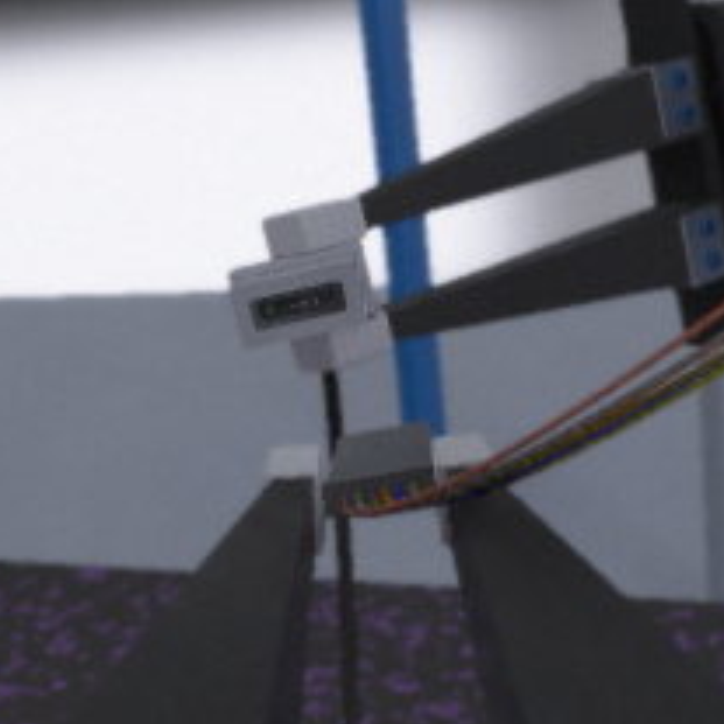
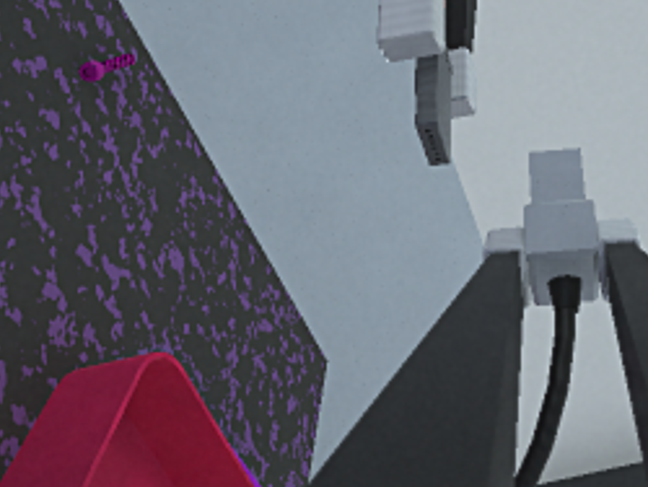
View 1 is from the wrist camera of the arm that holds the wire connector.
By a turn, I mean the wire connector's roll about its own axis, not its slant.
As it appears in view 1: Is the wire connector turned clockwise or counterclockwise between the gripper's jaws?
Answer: counterclockwise
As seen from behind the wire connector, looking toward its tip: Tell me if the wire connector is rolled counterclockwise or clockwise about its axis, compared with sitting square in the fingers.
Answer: counterclockwise
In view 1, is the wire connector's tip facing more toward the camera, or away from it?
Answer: away
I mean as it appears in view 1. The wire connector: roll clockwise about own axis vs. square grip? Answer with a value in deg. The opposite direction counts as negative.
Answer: -8
